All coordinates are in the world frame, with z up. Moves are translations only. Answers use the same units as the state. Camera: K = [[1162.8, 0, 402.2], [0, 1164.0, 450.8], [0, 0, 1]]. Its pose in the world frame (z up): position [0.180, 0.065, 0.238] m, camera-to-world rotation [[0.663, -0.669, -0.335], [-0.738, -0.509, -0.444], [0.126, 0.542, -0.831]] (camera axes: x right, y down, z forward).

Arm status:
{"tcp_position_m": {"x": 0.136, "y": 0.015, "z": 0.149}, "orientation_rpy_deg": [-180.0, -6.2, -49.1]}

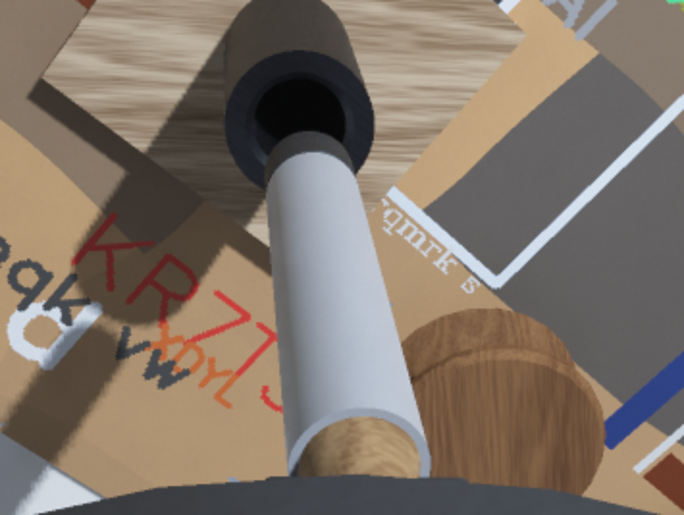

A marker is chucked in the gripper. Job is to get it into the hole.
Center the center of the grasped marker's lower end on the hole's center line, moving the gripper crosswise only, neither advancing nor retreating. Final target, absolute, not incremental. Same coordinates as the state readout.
{"x": 0.138, "y": 0.017, "z": 0.149}

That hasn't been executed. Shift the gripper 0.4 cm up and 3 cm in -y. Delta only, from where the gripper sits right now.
{"x": 0.000, "y": -0.030, "z": 0.004}
